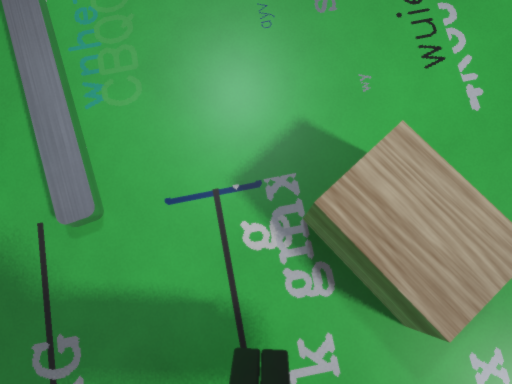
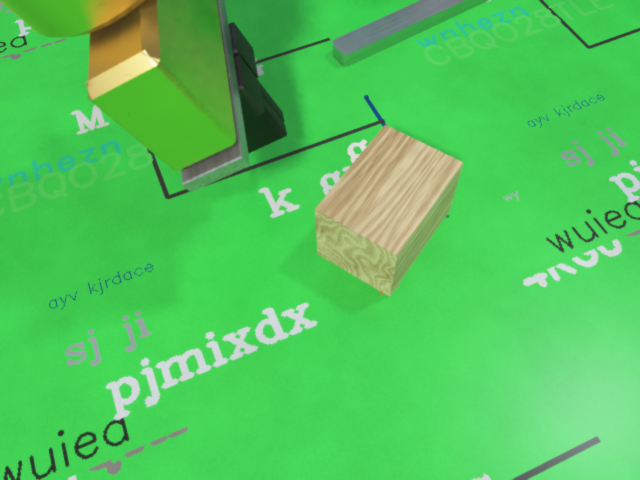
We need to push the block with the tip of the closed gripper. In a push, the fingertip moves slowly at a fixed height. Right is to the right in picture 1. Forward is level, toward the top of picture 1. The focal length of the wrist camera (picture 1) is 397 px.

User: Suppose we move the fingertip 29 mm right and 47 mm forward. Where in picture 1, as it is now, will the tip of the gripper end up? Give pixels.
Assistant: (350, 220)

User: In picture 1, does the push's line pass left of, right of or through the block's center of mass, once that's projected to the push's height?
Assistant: Left of it

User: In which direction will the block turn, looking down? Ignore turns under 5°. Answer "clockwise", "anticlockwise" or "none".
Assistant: clockwise
